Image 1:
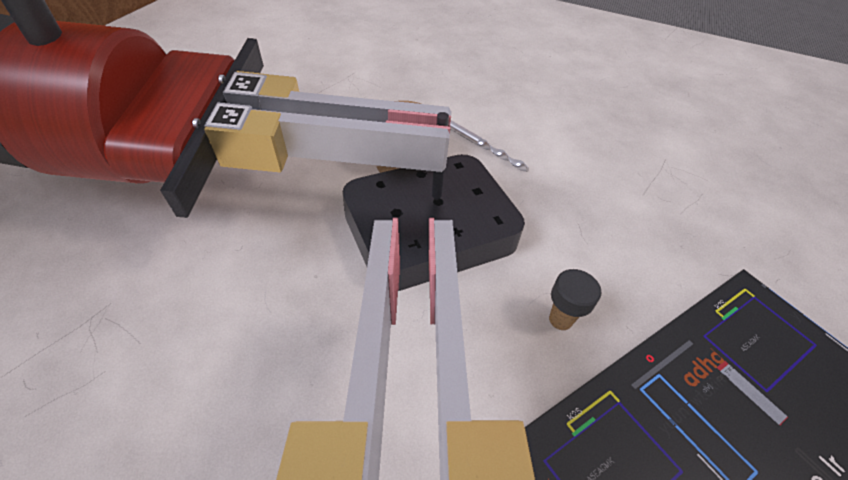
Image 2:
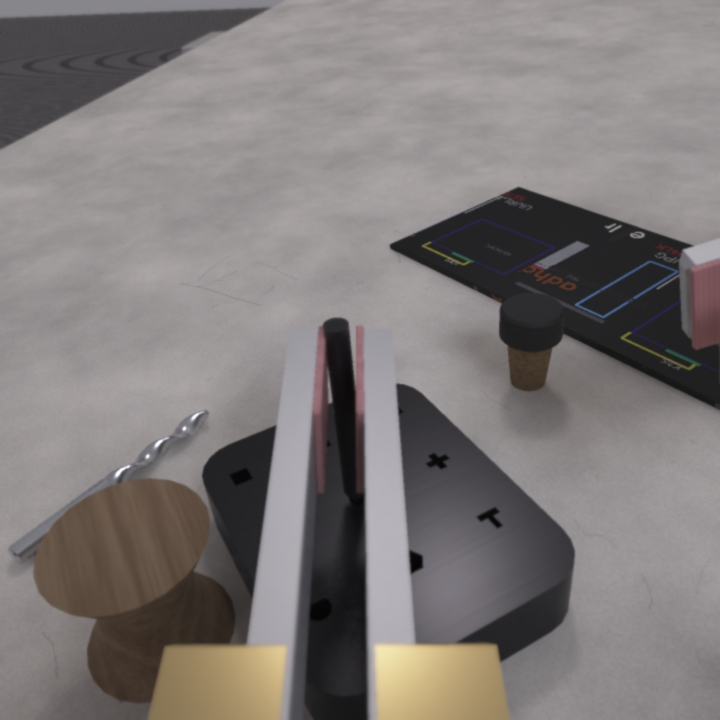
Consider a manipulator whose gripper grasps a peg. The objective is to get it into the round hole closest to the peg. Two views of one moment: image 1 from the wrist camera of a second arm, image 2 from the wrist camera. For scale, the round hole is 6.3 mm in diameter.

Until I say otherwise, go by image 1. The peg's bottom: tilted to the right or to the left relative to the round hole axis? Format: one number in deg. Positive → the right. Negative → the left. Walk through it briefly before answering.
Bottom at (436, 199)
50 mm back along its center line: (442, 126)
If it were straight, that would be at (444, 125)
The difference has a component of 2.2 px to the left
At about 2.04 px/mm, that's 2.2 / 2.04 = 1.1 mm
Its top leans asin(1.1 / 50) = 1° that way, so its bottom points to the right
Final answer: 1

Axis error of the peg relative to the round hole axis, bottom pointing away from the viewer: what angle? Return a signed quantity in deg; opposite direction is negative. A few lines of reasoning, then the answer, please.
If it were straight, the peg would be seen about 46° from end-on
It's seen about 45° from end-on
Its top leans 46 - 45 = 1° toward the viewer, so its bottom points away from the viewer
Final answer: 1

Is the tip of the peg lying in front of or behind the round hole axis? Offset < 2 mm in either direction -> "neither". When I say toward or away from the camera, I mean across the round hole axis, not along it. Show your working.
Image 1: bottom at (436, 199), round hole at (438, 201)
Image 2: bottom at (355, 498), round hole at (360, 496)
Let g be the gap along the axis, d the offset away from image 1's camera, and s the offset to the right in image 1
s ≈ -1.2 mm
In image 1 it looks 1.3 mm out along the axis: 0.72 g + 0.7 d = 1.3
In image 2 it looks -1.2 mm across the axis (right is positive): -0.99 d + 0.1 s = -1.2
Solving: g = 0.7 mm, d = 1.1 mm
Final answer: neither
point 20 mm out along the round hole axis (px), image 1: (441, 175)
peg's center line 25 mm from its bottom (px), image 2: (347, 429)
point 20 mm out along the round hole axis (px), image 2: (353, 441)
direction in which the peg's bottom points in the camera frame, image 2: [0.07, 0.80, 0.60]
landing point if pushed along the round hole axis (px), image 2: (356, 500)
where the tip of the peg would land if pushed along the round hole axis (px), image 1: (436, 200)

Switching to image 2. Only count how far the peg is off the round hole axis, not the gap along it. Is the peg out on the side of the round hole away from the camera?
No
